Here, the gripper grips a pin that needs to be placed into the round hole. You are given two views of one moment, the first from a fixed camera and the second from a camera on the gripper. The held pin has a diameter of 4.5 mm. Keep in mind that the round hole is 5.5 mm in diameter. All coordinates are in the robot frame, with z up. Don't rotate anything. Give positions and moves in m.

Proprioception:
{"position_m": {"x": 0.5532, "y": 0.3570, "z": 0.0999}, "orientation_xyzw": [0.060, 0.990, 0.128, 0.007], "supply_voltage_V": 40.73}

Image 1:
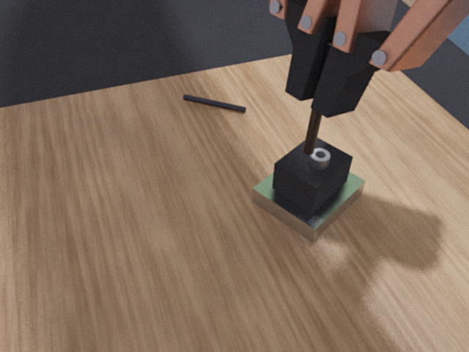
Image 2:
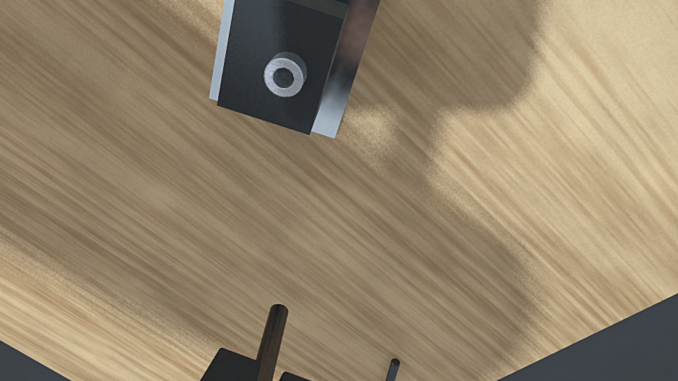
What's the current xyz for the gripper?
{"x": 0.5532, "y": 0.3570, "z": 0.0999}

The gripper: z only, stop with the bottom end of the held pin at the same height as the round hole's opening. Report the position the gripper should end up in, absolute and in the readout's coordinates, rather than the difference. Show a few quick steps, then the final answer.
Now at {"x": 0.5532, "y": 0.3570, "z": 0.0999}
Move by {"x": 0.0000, "y": 0.0000, "z": -0.0380}
x: 0.5532 + 0.0000 = 0.5532
y: 0.3570 + 0.0000 = 0.3570
z: 0.0999 - 0.0380 = 0.0619
Answer: {"x": 0.5532, "y": 0.3570, "z": 0.0619}
